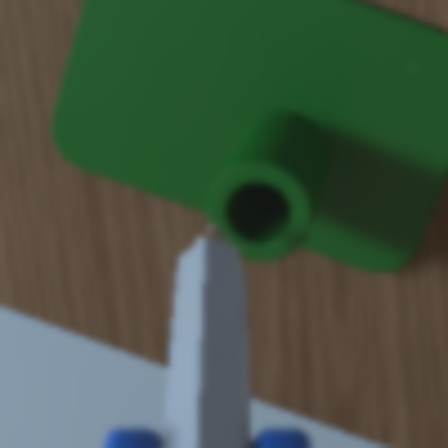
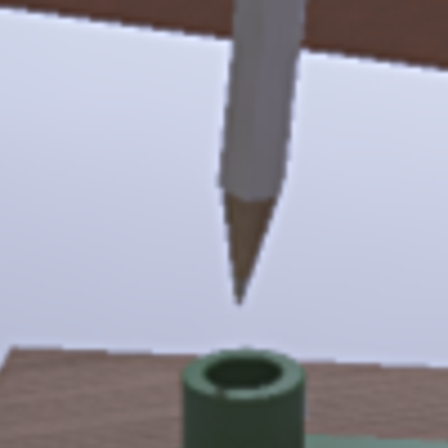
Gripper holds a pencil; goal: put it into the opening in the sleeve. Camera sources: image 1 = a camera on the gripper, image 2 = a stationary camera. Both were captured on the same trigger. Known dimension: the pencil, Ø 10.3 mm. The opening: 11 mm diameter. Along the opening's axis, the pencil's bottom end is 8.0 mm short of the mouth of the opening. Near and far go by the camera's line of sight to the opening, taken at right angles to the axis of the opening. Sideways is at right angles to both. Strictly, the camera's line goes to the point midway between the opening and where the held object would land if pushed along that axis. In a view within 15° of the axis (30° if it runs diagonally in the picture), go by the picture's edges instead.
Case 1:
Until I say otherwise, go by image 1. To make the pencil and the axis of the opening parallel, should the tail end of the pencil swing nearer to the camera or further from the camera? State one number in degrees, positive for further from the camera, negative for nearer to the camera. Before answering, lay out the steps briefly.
Leading end at [213, 227]
50 mm back along its center line: [210, 345]
If it were straight, that would be at [140, 365]
The difference has a component of 45.3 px nearer to the camera
At about 6.78 px/mm, that's 45.3 / 6.78 = 6.7 mm
Its tail end leans asin(6.7 / 50) = 8° that way, so its leading end points further from the camera
Answer: 8
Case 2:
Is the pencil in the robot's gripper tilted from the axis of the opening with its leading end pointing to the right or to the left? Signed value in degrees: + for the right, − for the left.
-8
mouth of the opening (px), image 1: [258, 213]
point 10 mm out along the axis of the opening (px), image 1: [248, 235]
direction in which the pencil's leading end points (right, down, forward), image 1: [0.00, -0.36, 0.93]
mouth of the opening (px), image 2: [243, 372]
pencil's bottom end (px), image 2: [238, 303]
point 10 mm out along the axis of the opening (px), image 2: [243, 308]
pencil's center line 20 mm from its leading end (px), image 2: [251, 184]
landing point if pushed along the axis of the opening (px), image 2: [238, 354]
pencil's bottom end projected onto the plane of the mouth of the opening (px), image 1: [222, 210]
